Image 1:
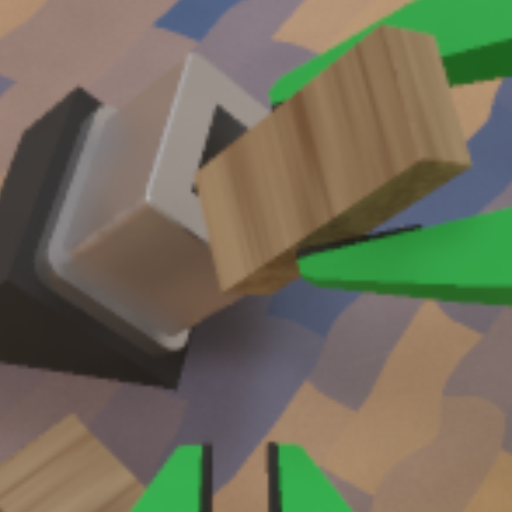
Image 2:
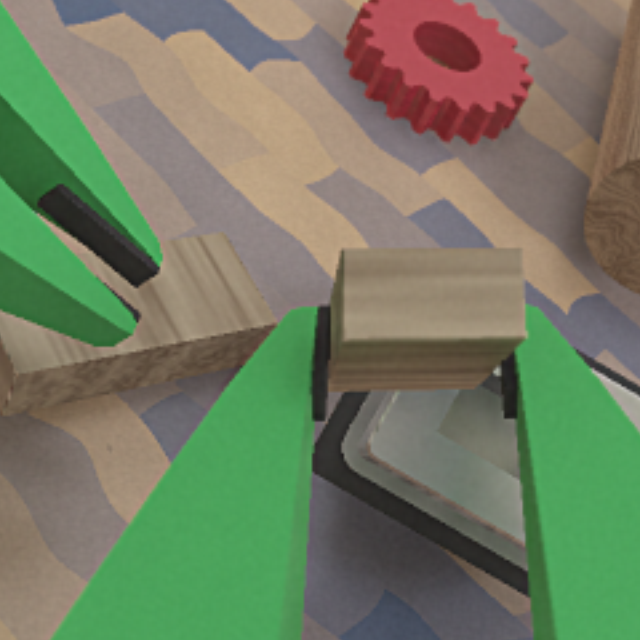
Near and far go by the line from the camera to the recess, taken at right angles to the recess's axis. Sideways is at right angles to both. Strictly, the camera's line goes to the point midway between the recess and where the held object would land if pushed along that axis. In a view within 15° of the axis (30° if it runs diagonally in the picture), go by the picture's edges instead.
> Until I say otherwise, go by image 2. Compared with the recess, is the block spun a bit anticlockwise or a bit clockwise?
anticlockwise
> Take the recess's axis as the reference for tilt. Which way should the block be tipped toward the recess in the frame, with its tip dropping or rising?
rising
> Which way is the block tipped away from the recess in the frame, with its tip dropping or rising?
dropping
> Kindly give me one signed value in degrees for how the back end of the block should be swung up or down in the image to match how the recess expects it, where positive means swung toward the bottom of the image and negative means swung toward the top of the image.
+5°
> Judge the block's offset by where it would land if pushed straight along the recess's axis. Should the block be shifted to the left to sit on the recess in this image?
No
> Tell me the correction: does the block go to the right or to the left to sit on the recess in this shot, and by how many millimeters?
To the right, 15.0 millimeters
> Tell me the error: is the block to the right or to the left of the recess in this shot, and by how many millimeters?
To the left, 15.0 millimeters
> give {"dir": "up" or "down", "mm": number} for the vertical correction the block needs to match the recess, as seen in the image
{"dir": "down", "mm": 9.2}
